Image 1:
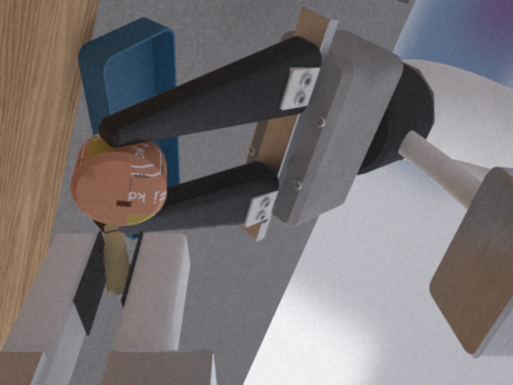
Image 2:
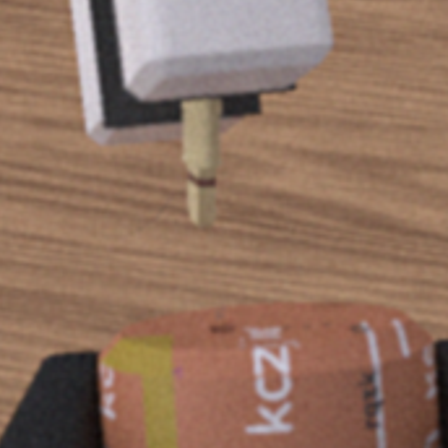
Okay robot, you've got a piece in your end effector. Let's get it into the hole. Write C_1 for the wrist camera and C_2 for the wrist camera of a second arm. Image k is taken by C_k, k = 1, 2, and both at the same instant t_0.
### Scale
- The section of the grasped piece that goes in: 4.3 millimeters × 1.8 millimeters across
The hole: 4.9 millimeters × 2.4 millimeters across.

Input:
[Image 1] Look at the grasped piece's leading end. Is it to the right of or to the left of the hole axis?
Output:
Left
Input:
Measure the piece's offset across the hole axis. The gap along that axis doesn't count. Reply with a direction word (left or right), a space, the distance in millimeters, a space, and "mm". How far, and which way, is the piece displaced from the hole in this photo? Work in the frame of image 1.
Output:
left 3 mm
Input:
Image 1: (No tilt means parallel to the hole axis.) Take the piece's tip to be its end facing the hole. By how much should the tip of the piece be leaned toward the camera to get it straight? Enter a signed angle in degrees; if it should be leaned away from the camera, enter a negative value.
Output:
4.3°
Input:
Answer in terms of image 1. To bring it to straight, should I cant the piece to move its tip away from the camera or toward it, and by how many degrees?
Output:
Tip toward the camera, 4.3°
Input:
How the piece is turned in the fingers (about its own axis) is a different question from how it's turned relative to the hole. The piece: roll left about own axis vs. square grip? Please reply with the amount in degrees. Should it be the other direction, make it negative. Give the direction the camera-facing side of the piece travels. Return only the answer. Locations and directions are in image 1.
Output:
0.6
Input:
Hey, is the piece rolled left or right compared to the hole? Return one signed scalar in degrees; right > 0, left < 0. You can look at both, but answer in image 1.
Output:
-13.0
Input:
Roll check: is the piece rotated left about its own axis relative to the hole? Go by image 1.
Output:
Yes
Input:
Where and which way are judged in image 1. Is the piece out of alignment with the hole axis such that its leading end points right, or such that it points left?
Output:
Left
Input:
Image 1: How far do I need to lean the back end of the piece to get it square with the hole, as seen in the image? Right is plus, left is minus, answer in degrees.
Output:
-9.3°
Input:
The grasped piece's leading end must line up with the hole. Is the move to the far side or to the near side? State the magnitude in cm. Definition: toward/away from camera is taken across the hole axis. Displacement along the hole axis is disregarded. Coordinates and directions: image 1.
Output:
Near side, 0.1 cm
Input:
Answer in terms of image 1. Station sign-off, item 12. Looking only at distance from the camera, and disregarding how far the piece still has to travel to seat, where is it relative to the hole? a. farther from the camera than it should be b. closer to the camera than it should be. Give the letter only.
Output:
a
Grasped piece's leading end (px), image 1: (111, 225)
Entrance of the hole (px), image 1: (123, 203)
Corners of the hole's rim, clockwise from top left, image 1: (116, 200), (131, 201), (131, 207), (116, 206)
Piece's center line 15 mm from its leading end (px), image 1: (115, 256)
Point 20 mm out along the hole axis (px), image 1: (119, 245)
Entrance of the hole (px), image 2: (223, 328)
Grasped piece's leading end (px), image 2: (201, 223)
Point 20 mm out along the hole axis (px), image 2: (208, 112)
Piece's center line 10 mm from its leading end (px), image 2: (201, 118)
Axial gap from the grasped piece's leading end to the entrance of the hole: 1.0 cm
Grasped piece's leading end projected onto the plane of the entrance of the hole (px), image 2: (208, 324)
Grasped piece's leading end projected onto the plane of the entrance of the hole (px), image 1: (113, 206)
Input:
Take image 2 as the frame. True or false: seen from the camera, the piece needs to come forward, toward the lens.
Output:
True
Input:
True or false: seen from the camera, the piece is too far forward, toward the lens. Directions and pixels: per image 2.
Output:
False
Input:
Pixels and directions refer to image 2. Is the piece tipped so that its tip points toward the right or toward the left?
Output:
Its tip points toward the left.
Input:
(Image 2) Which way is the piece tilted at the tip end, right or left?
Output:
Left
